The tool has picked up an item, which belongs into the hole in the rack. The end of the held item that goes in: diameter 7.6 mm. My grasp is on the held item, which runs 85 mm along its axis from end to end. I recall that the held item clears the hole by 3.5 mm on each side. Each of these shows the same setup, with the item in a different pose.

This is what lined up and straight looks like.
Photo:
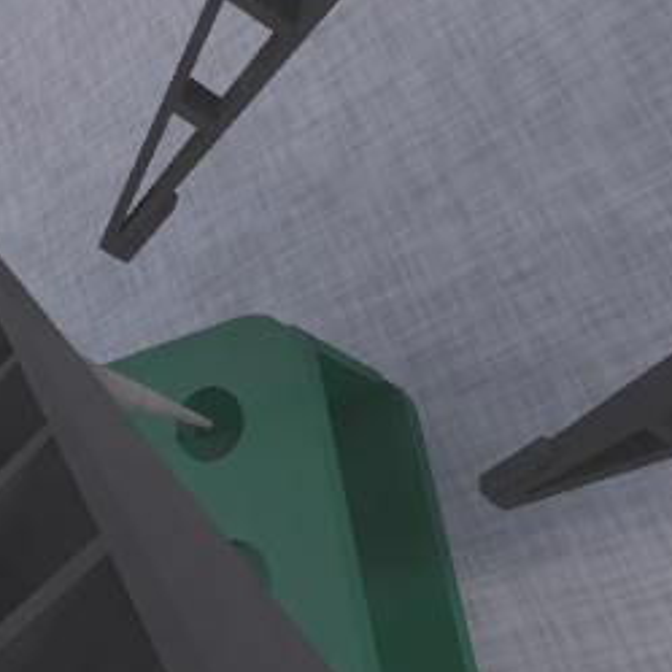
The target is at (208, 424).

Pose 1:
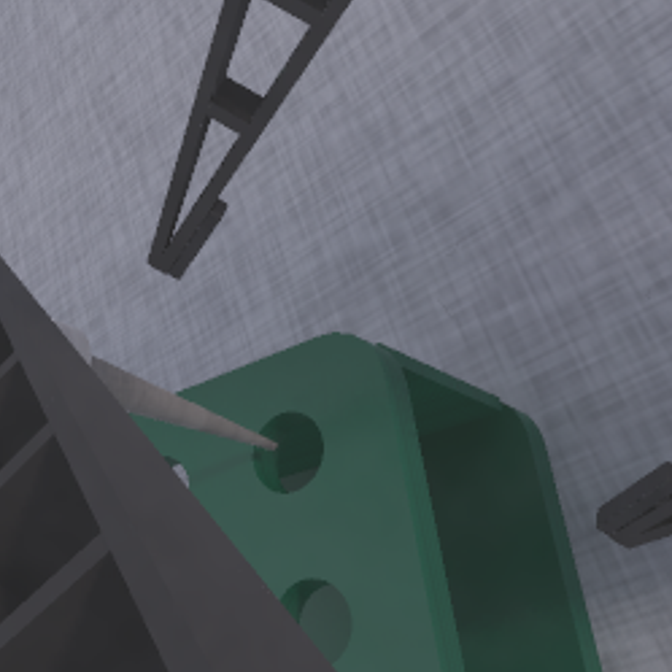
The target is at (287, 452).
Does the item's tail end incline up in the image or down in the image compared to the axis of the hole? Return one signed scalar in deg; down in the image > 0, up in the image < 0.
-1.5
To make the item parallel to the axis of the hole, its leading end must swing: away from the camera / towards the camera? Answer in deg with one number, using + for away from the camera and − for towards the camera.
2.3
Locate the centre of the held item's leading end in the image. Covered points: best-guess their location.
(273, 446)
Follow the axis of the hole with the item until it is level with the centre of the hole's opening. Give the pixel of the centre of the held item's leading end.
(273, 446)

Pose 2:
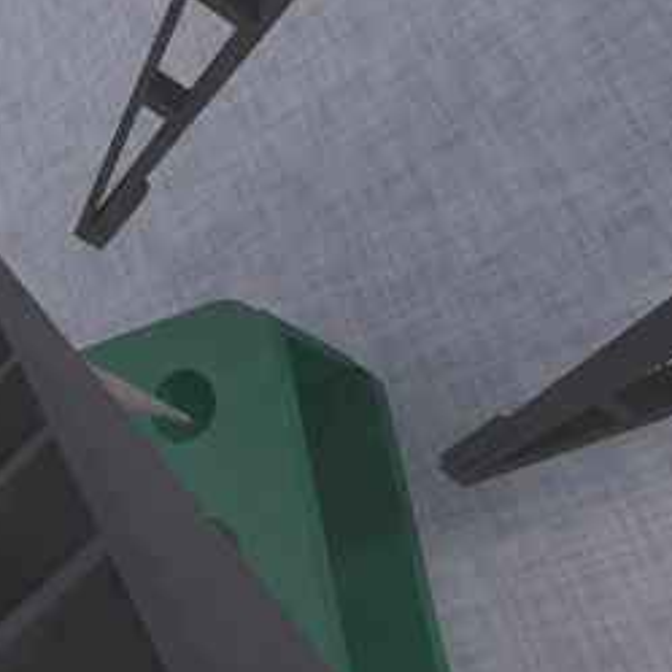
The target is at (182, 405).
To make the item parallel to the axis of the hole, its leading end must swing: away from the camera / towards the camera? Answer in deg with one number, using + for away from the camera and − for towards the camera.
-2.9
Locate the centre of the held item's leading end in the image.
(188, 420)
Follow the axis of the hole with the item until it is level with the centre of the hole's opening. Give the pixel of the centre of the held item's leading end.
(194, 422)

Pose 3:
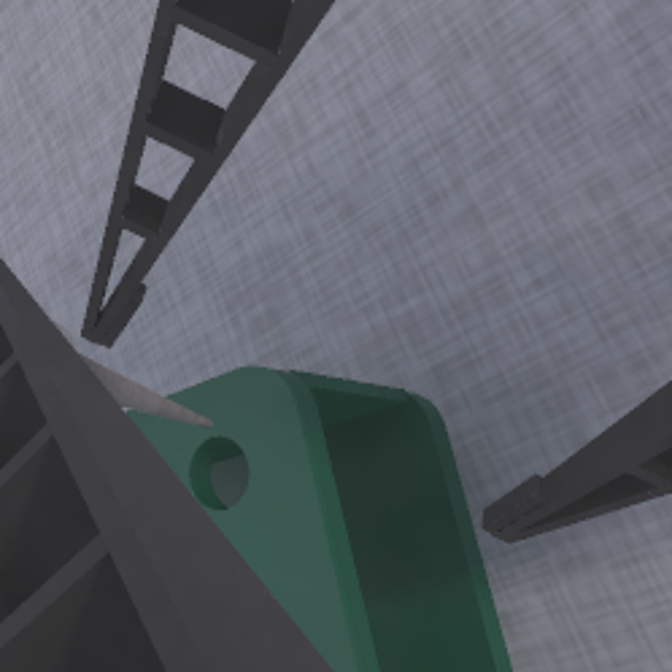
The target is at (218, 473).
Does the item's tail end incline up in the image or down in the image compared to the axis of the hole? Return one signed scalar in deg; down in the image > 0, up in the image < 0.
-7.3
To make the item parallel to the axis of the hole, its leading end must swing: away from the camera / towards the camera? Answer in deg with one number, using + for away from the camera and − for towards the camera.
-7.3
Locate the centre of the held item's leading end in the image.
(208, 423)
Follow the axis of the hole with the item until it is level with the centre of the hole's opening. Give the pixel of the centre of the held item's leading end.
(242, 427)

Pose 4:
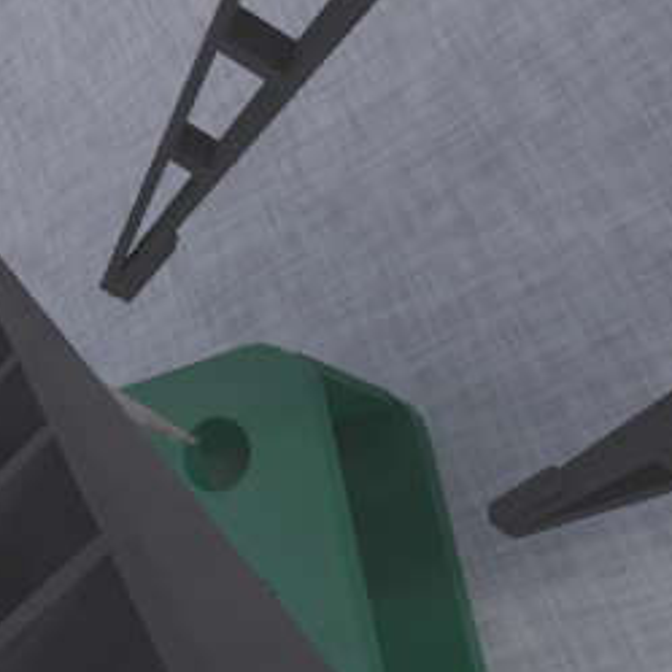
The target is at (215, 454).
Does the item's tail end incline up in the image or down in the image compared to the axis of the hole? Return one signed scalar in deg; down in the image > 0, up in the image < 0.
-5.0
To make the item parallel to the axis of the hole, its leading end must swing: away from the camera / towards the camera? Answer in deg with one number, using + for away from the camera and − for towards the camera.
-2.3
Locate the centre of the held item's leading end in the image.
(192, 440)
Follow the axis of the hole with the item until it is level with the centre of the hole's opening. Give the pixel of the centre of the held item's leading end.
(199, 442)

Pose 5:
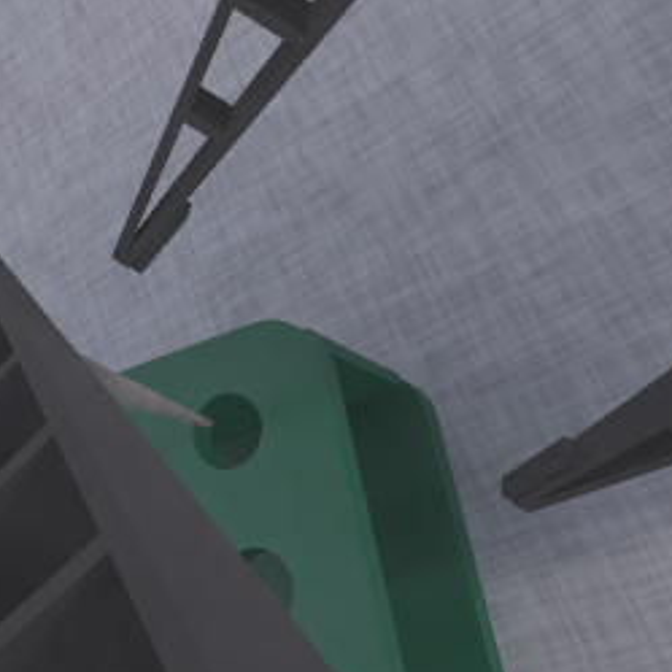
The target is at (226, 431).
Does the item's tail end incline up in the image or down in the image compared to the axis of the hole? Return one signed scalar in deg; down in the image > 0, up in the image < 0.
-1.2
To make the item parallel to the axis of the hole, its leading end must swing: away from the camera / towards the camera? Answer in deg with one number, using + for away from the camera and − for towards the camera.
-0.5
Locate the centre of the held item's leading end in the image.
(208, 423)
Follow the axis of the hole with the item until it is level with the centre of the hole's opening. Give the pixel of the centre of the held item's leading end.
(213, 425)

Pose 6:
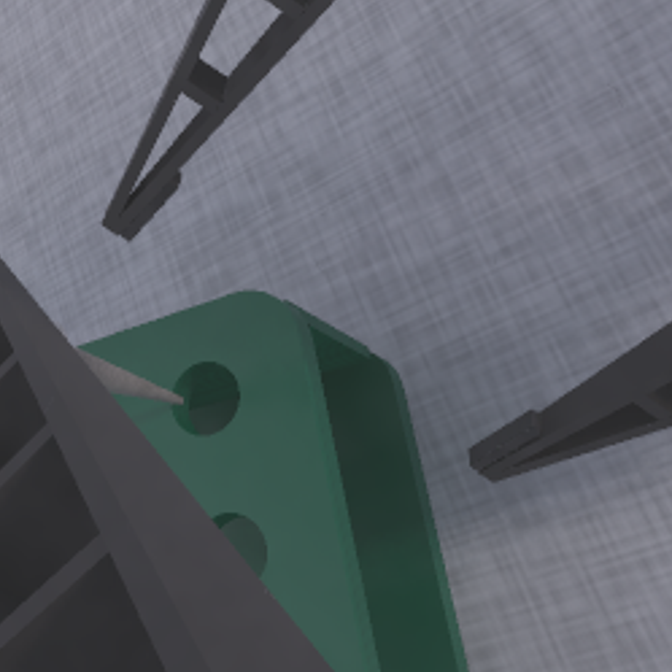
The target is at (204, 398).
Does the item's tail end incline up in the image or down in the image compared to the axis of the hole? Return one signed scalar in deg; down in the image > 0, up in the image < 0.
1.0
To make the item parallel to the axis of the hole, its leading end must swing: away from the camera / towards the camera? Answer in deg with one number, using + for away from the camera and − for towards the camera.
-3.3
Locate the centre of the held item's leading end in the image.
(180, 400)
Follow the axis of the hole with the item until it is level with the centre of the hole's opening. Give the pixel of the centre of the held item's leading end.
(182, 401)

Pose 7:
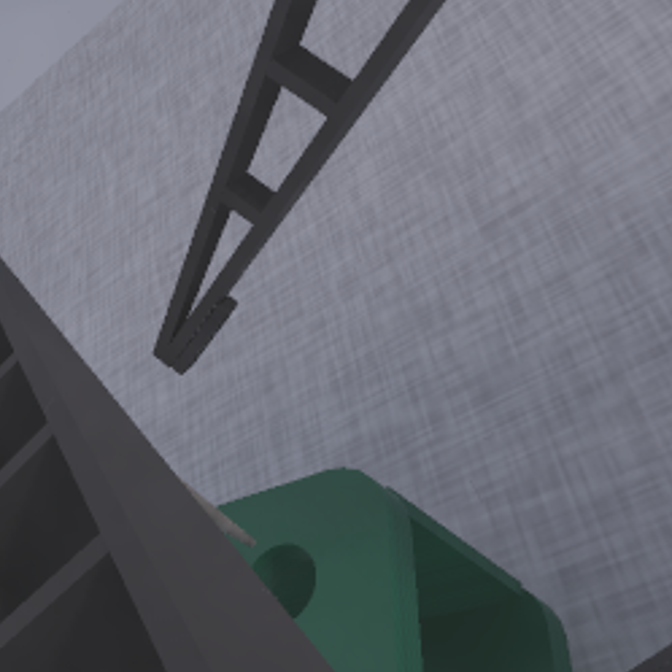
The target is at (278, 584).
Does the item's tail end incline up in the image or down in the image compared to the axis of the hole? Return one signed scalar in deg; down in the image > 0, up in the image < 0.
-2.1
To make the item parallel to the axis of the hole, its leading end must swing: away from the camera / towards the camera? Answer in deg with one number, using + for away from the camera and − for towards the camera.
-1.1
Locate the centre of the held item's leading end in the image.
(251, 543)
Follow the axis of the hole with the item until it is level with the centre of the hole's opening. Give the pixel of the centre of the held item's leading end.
(260, 548)
